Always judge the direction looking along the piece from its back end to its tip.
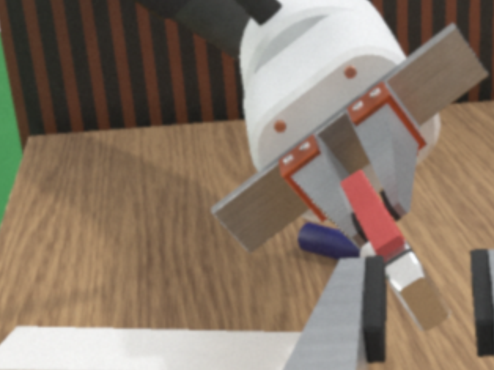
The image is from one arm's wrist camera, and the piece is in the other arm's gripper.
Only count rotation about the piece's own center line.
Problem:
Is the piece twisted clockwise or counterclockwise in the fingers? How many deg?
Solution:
counterclockwise, 6°
